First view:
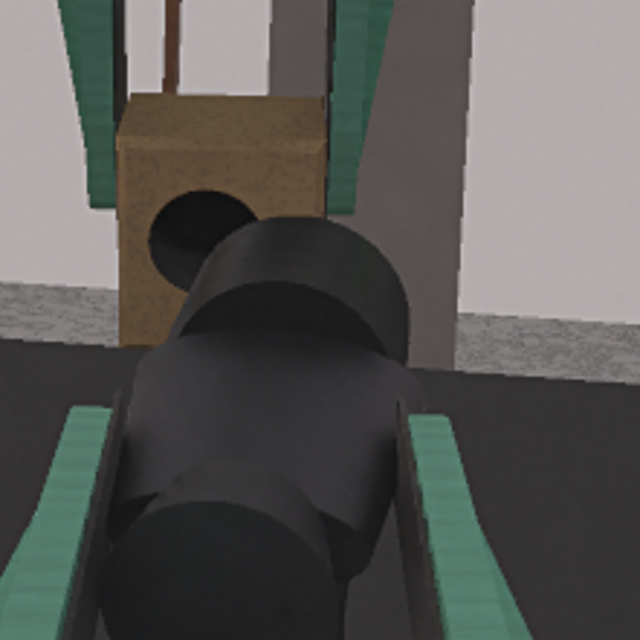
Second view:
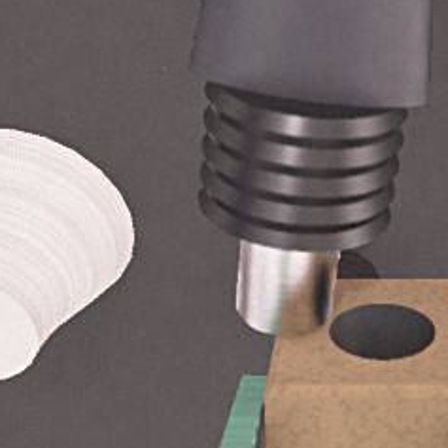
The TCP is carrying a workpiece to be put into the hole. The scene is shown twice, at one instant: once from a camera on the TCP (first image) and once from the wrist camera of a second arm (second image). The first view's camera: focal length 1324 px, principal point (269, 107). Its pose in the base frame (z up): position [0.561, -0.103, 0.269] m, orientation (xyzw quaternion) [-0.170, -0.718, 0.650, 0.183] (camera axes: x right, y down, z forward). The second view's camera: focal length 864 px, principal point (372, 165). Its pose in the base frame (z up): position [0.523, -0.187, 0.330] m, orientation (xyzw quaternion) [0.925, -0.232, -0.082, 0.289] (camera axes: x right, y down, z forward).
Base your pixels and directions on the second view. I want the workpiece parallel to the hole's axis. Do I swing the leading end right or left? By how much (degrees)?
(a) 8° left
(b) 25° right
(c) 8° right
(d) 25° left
c
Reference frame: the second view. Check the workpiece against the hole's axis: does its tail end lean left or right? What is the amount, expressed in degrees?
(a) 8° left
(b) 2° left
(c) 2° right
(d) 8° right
d
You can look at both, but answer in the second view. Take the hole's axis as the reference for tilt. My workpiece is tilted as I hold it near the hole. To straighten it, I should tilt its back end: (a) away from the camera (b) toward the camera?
a
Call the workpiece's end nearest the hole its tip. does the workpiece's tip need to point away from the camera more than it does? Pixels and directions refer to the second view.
no
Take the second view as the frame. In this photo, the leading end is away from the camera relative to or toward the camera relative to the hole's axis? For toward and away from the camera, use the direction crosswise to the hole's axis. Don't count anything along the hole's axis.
Away
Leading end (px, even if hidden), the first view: (314, 264)
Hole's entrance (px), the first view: (206, 243)
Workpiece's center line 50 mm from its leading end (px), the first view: (266, 434)
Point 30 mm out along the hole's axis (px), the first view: (194, 344)
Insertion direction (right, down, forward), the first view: [0.01, -0.33, 0.94]
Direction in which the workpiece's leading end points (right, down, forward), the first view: [0.14, -0.26, 0.96]
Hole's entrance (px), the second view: (382, 330)
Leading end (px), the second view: (283, 308)
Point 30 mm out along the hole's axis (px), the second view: (384, 154)
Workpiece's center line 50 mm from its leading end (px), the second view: (318, 4)
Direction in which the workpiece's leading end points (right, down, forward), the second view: [-0.14, 0.90, 0.41]
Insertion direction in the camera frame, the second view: [-0.01, 0.94, 0.35]
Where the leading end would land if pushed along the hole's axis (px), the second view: (284, 324)
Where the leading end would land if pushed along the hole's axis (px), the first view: (313, 255)
